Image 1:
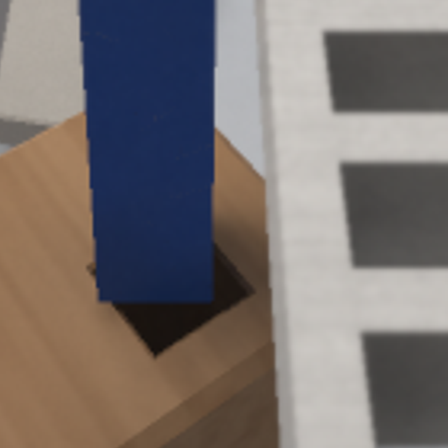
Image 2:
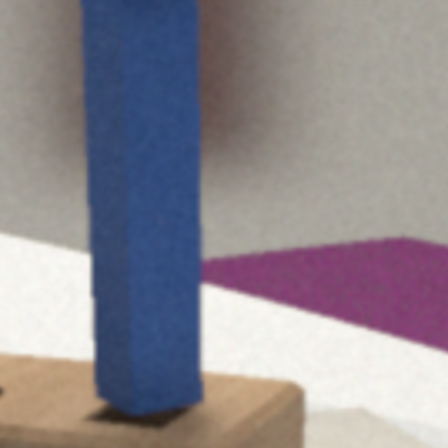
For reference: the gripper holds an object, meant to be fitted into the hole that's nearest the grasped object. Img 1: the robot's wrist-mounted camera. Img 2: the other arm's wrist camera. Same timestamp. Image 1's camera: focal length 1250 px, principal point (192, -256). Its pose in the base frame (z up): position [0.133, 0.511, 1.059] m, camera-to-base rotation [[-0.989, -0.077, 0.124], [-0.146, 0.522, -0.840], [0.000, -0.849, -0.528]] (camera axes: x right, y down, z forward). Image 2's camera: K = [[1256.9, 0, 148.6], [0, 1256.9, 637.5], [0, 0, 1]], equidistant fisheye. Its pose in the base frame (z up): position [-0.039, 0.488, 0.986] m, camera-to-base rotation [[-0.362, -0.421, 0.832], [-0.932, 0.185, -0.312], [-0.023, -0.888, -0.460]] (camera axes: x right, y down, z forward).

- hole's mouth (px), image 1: (169, 279)
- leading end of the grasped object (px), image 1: (156, 252)
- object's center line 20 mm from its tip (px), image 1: (153, 139)
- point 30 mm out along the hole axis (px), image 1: (167, 105)
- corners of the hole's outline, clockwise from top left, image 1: (91, 268), (183, 212), (249, 291), (155, 353)
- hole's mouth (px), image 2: (139, 412)
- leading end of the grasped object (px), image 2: (148, 399)
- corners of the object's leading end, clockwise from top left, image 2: (94, 396), (162, 384), (203, 402), (132, 415)
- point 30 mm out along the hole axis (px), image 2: (134, 234)
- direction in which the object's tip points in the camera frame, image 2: [0.02, 0.89, 0.46]
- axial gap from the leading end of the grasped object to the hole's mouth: 1.4 mm
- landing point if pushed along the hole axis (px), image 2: (148, 407)
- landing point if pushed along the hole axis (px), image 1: (156, 259)
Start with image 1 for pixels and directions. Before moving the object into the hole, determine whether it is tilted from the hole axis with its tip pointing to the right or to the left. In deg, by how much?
0°
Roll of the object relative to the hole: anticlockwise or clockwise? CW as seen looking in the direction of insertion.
clockwise
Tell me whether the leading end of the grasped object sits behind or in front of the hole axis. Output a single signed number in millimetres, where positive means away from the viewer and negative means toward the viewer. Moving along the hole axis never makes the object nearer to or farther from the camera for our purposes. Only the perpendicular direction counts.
2.8
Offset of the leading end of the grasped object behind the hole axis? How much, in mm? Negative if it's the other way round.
2.8
